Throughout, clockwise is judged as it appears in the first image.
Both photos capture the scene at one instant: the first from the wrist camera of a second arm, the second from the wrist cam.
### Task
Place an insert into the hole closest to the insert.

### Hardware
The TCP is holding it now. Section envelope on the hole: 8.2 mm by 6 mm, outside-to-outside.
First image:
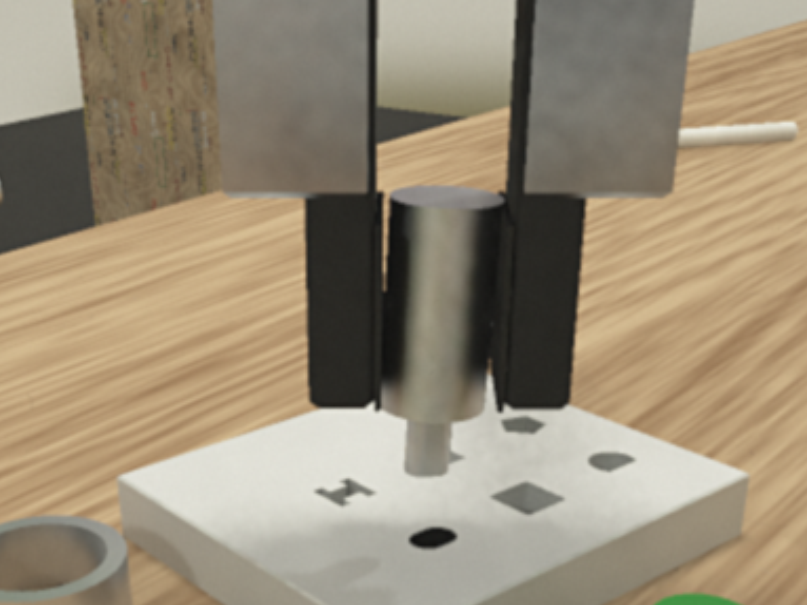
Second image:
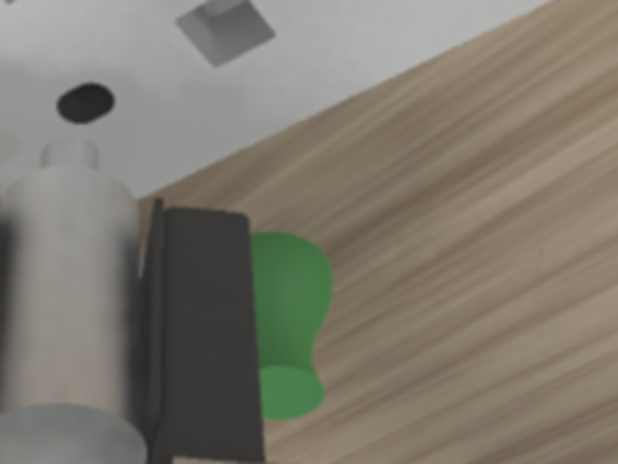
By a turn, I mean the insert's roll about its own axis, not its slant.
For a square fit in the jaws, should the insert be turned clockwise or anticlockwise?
Clockwise

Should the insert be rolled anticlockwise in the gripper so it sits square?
No

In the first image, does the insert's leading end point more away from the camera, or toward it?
Away
